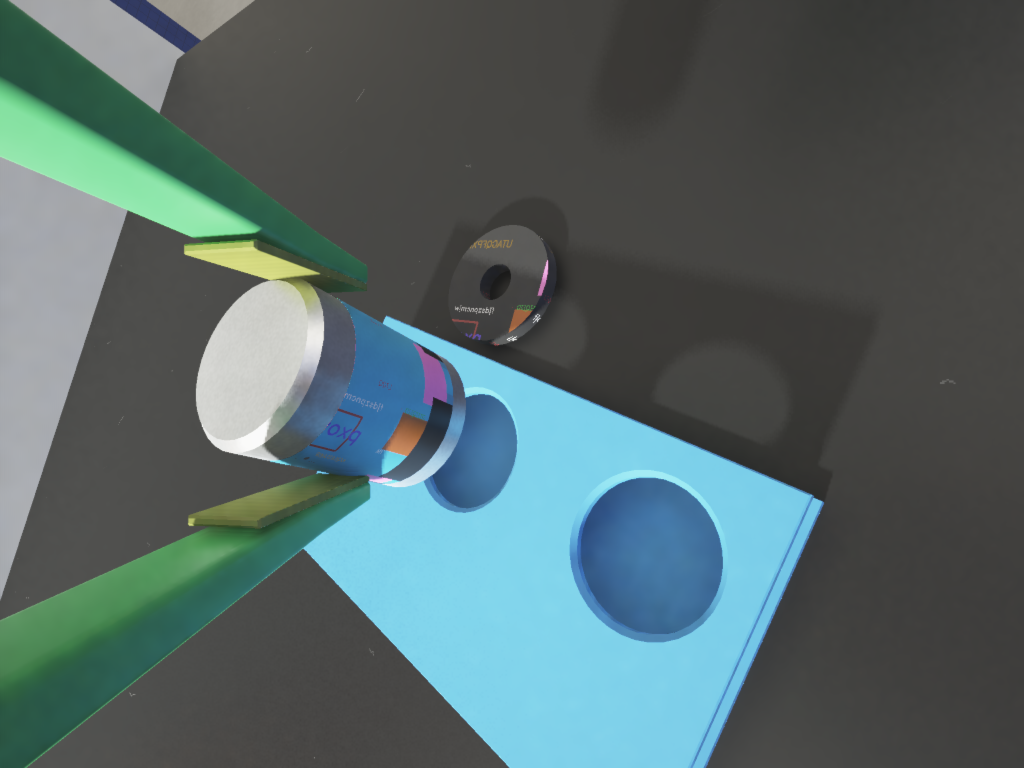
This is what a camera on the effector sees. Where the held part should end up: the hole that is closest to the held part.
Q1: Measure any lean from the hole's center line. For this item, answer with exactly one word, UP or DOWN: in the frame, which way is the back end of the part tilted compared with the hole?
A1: UP

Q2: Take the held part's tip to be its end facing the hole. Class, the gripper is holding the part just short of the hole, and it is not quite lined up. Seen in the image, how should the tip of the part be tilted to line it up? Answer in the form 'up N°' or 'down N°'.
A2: up 3°

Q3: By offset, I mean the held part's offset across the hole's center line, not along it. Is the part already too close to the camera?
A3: Yes

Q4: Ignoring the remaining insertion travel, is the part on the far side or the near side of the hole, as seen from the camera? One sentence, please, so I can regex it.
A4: It is on the near side.

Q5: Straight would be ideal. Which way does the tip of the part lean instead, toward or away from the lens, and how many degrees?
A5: Away from the lens, 4°

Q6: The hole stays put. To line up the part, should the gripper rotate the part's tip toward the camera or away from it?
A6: Rotate the tip 4° toward the camera.

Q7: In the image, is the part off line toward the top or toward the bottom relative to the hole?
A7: Toward the top
